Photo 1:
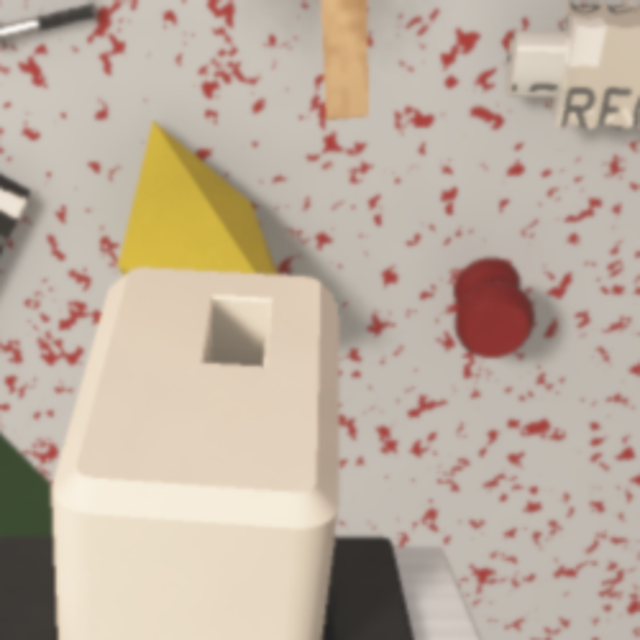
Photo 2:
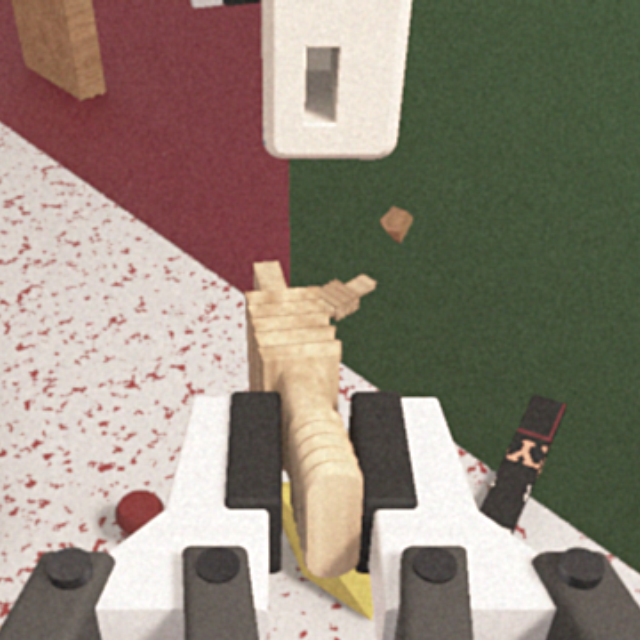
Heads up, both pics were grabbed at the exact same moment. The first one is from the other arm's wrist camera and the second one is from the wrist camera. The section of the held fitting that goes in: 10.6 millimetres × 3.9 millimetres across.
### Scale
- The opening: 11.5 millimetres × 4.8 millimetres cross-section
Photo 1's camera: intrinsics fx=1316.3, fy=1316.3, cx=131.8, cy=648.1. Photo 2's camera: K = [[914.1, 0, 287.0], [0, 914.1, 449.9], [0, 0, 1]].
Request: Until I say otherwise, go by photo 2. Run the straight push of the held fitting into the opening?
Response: No. Swing the held fitting's tail end 8 degrees left and 9 degrees to the far side, pivoting on its leading end. Move the held fitting 9.2 mm right and 29.2 mm to the near side. Then guide it straight in.
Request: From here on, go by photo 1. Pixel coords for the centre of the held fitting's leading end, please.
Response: [347, 91]
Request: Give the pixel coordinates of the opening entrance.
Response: [237, 329]
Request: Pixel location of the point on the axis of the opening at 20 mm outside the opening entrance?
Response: [253, 83]
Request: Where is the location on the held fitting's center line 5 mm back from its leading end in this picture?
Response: [345, 39]
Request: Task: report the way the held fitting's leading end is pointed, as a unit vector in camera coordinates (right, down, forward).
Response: [0.15, 0.64, 0.75]
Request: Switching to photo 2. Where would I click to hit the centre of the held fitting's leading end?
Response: [266, 291]
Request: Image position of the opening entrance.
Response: [321, 87]
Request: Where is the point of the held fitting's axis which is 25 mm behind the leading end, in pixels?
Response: [289, 372]
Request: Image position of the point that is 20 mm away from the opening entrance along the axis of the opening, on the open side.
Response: [326, 155]
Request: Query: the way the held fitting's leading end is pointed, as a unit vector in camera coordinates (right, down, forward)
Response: [-0.15, -0.60, 0.79]
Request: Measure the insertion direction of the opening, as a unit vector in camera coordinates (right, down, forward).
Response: [-0.01, -0.73, 0.69]
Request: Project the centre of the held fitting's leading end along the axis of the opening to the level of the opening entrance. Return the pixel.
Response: [266, 255]
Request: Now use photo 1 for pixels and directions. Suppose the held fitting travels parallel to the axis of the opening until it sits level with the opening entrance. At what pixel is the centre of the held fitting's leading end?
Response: [335, 194]
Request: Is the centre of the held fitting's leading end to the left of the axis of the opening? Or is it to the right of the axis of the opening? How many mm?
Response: 7.8 mm right
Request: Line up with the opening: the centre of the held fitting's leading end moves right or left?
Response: left
